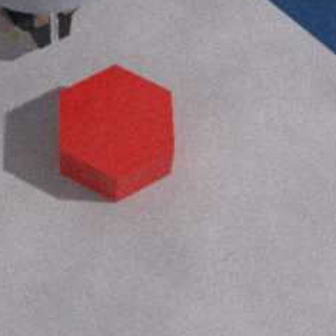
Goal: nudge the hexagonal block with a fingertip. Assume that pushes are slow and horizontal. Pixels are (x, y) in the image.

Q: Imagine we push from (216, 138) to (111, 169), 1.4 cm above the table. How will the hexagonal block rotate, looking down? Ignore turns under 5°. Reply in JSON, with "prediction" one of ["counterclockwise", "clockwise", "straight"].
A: {"prediction": "clockwise"}
